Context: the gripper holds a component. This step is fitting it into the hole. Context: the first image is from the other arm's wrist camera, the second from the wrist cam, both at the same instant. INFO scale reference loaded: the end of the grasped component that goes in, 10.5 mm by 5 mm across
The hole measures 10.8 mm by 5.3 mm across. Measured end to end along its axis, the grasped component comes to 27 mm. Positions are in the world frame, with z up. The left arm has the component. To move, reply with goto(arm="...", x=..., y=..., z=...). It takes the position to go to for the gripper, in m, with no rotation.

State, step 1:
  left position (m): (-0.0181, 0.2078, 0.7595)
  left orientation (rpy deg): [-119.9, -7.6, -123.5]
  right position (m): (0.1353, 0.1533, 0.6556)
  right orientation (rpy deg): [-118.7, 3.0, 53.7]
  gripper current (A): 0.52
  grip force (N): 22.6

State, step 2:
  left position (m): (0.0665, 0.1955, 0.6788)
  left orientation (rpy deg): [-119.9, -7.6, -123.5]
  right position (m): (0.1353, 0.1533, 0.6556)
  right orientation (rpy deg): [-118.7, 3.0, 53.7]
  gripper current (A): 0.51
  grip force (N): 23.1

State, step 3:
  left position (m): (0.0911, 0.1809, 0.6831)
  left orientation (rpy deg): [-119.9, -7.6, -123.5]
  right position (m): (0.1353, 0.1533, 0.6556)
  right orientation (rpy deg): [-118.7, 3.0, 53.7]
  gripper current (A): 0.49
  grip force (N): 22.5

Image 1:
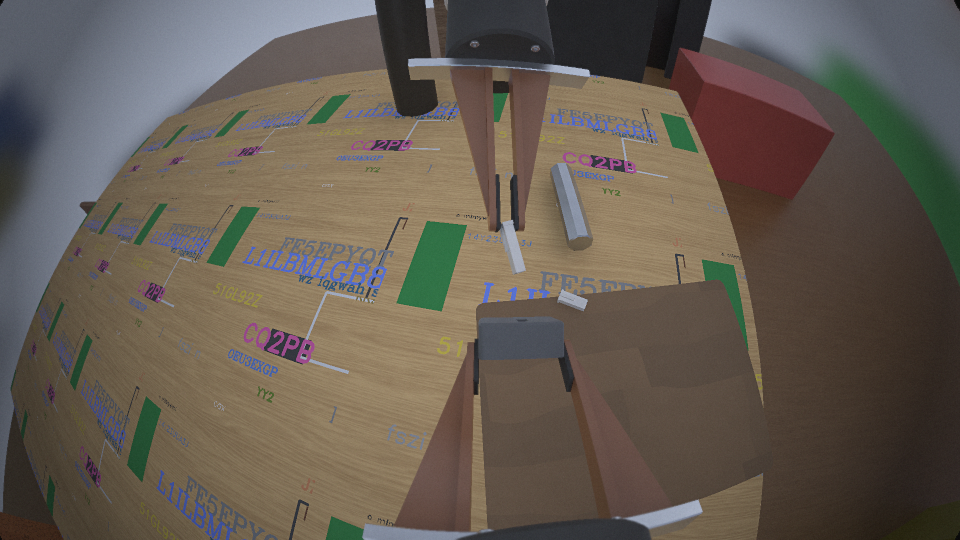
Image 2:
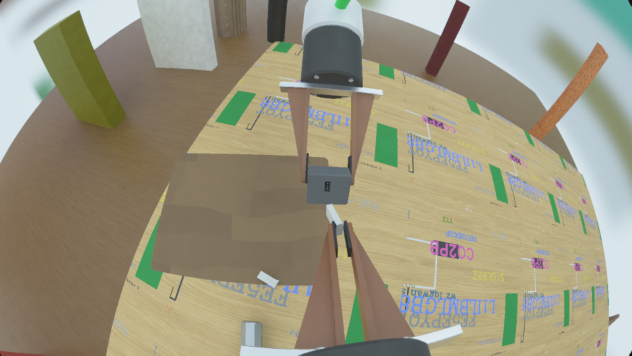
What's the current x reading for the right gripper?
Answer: 0.1353 m
